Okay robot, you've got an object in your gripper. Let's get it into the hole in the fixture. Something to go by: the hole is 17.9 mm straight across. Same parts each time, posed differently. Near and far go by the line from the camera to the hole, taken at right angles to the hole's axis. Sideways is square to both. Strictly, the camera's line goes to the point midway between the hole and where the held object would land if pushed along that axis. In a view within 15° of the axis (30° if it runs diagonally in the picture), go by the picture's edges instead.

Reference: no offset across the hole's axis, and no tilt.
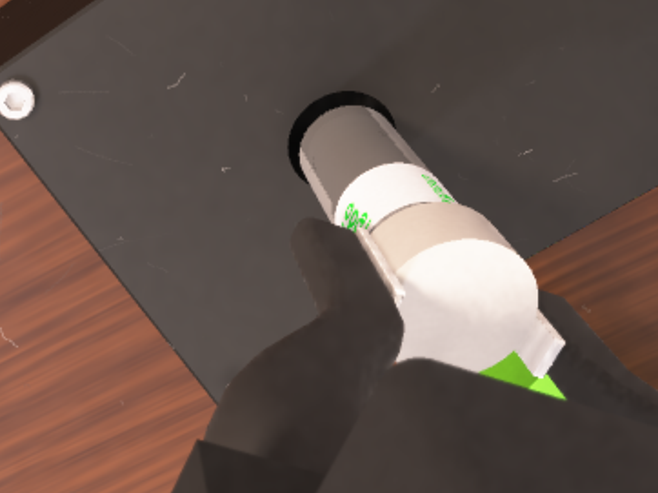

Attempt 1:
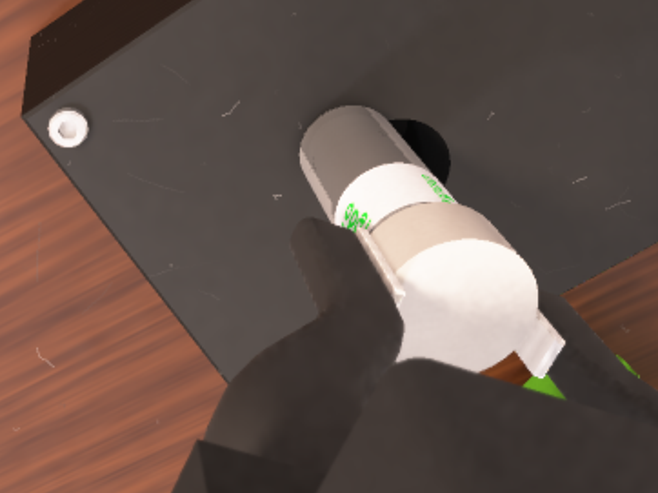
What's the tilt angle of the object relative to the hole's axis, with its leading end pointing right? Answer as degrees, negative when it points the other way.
0
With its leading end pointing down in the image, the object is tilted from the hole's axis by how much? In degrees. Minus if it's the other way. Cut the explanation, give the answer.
0
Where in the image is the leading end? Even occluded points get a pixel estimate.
x=346, y=148
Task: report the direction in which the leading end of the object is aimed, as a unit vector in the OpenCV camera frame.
[0.00, -0.41, 0.91]

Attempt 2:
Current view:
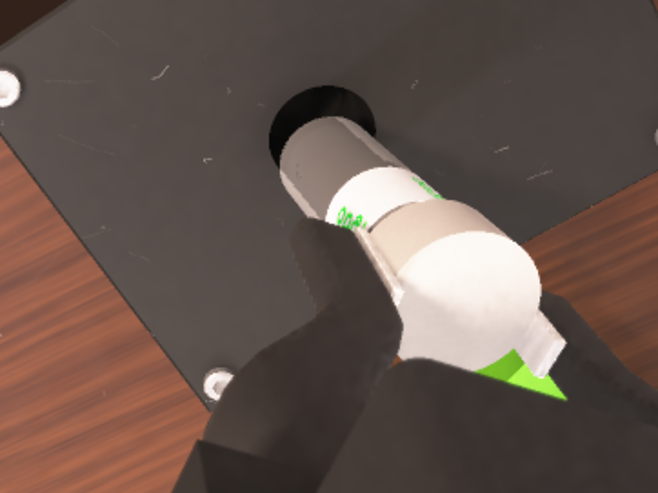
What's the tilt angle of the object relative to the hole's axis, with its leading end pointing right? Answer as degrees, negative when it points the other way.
-4
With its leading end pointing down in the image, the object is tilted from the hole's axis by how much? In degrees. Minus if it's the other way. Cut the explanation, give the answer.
3
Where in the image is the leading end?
x=324, y=160
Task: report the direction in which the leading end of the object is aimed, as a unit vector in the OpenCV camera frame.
[-0.07, -0.36, 0.93]

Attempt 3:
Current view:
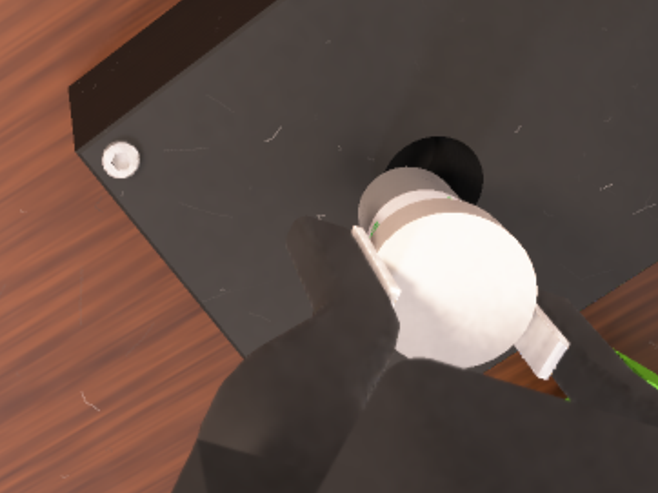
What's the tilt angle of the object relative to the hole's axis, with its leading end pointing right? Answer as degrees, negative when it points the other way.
14
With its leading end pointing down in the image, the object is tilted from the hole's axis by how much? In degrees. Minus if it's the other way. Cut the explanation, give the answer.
9
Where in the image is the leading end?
x=406, y=212
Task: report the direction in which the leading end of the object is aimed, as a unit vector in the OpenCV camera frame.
[0.22, -0.16, 0.96]

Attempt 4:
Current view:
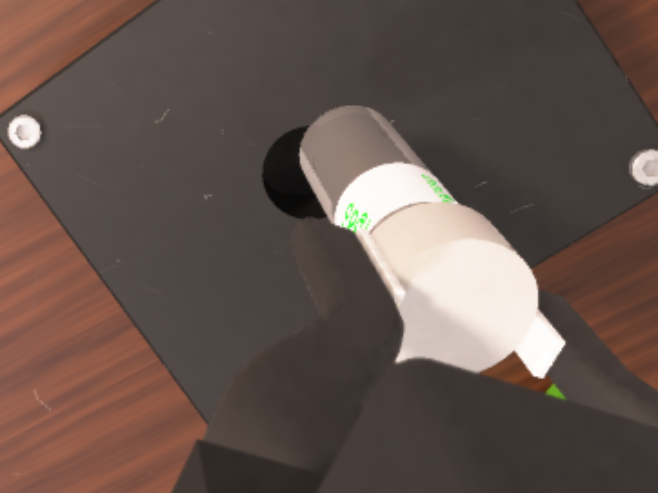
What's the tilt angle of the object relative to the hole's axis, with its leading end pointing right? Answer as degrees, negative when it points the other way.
-7
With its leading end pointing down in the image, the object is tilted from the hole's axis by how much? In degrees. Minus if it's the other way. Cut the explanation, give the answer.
-12
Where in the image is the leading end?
x=346, y=148
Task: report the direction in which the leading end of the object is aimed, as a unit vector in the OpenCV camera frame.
[0.00, -0.41, 0.91]

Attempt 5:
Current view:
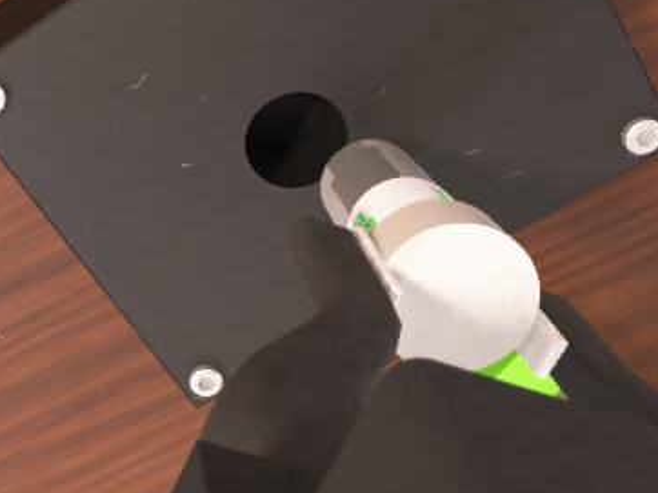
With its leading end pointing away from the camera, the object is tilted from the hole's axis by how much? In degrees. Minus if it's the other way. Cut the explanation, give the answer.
9
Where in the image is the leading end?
x=367, y=184
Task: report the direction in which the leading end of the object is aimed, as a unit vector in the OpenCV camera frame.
[0.08, -0.27, 0.96]

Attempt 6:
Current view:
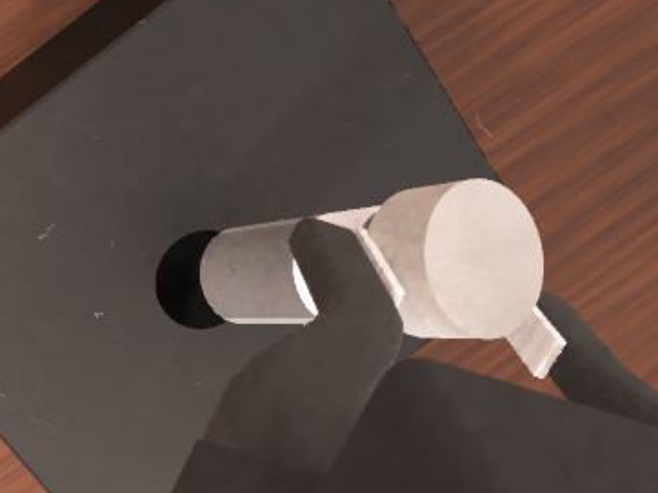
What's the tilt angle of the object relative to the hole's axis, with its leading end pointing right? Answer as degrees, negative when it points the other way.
-14
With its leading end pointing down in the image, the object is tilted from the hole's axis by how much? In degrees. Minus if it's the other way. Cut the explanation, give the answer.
17
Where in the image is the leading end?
x=237, y=275
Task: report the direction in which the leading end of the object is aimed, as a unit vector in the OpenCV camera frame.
[-0.41, 0.11, 0.90]
